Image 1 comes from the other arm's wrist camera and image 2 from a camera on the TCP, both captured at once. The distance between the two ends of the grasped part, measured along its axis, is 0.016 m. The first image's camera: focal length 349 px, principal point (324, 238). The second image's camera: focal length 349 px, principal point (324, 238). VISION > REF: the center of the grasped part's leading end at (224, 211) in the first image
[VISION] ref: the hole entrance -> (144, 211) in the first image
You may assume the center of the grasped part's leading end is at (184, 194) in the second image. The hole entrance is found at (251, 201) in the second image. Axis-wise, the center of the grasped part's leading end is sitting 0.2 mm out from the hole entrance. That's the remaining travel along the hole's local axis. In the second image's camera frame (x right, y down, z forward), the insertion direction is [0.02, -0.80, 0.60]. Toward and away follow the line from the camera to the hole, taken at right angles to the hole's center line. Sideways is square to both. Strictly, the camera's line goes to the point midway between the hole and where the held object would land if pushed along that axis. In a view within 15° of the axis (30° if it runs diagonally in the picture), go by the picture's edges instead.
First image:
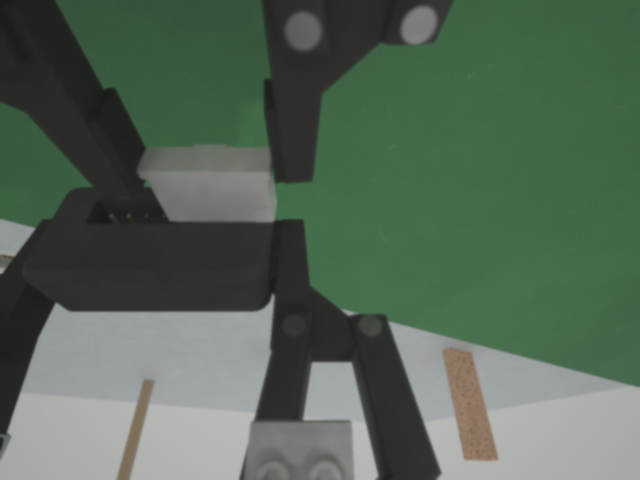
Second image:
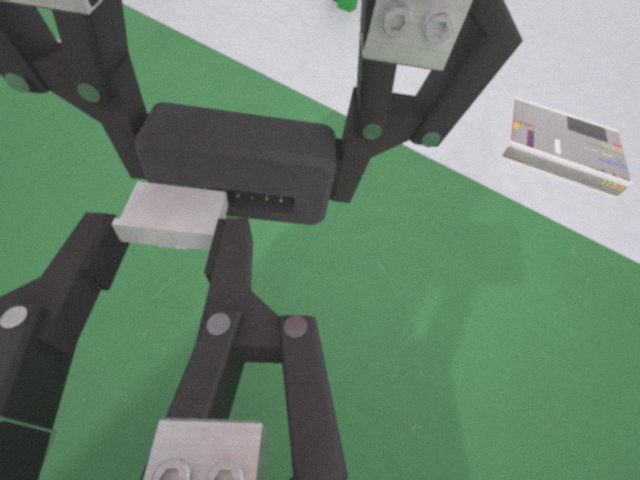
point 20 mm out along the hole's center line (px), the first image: (99, 141)
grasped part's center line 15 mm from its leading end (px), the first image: (207, 161)
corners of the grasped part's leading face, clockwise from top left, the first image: (176, 200), (277, 200), (274, 222), (169, 222)
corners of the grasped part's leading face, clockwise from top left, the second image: (136, 180), (226, 191), (228, 207), (143, 197)
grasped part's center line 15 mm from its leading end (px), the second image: (169, 236)
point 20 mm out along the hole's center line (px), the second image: (240, 259)
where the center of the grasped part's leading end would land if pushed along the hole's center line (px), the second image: (184, 193)
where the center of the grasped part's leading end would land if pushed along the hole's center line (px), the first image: (224, 211)

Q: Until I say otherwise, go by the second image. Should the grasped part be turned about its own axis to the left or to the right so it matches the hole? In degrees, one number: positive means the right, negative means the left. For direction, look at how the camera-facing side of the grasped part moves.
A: 0

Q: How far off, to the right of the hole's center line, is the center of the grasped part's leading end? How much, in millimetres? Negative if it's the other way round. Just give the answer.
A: -18.2

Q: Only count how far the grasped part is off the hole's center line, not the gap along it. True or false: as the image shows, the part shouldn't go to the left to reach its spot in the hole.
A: True

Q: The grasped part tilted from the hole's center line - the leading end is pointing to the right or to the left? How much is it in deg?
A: 0°

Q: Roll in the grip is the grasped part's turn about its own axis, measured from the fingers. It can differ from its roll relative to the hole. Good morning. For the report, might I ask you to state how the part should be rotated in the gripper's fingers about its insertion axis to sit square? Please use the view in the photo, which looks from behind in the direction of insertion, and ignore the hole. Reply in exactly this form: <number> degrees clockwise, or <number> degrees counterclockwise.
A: 7 degrees counterclockwise

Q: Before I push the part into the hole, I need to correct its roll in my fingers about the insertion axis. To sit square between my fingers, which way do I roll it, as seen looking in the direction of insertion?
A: Counterclockwise
